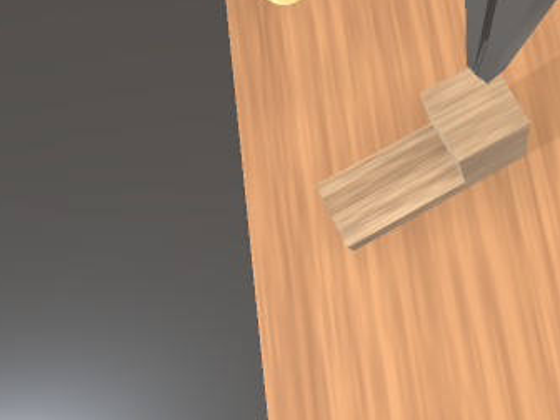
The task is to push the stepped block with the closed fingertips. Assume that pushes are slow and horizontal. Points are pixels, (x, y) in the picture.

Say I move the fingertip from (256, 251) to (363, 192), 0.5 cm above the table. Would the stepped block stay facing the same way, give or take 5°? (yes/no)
yes
